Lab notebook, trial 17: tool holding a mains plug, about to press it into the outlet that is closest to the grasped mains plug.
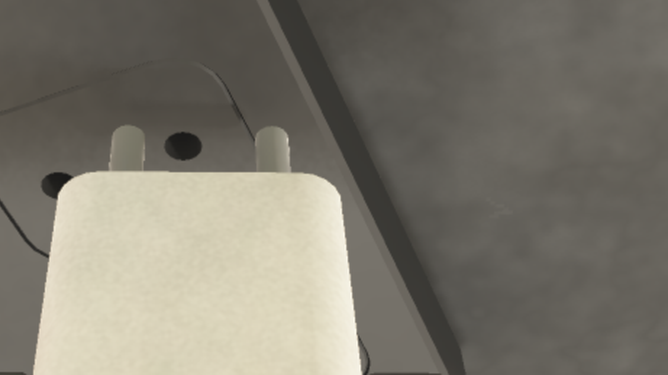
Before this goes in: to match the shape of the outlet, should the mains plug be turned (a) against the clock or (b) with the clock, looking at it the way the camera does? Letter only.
a
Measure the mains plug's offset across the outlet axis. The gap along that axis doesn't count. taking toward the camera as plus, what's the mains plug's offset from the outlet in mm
+9.6 mm
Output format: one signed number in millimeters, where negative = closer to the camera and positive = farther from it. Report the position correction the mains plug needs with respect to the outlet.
9.6
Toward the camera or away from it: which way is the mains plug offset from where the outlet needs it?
Toward
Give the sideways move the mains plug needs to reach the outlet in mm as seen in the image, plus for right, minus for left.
-10.6 mm
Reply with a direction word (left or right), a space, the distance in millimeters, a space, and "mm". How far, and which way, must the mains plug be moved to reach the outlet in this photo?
left 10.6 mm
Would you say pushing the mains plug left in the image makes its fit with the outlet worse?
No
